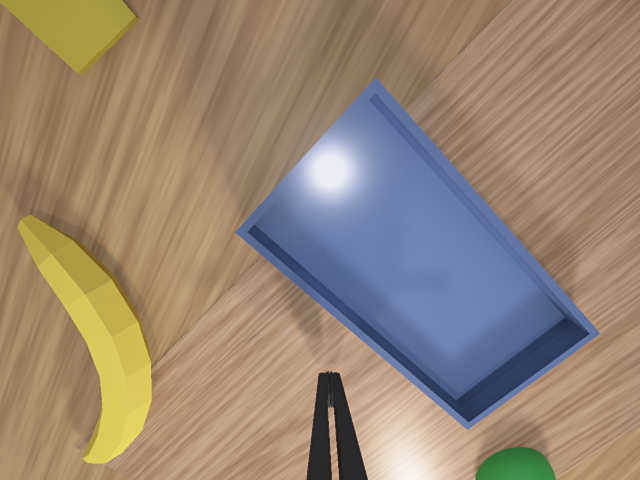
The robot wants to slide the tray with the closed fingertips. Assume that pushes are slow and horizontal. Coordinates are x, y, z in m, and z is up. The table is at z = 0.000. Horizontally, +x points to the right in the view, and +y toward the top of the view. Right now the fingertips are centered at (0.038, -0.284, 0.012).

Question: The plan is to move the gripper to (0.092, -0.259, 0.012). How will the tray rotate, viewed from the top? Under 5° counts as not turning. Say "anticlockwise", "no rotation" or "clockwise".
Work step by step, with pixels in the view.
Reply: The push goes from (328, 378) to (427, 339).
In the view, it goes mostly right.
The center of mass is at (420, 275). Projected to the push's height, it's at (424, 280).
The push's line passes below the center of mass.
Pushing right, below the center of mass, turns it counterclockwise.
Answer: anticlockwise
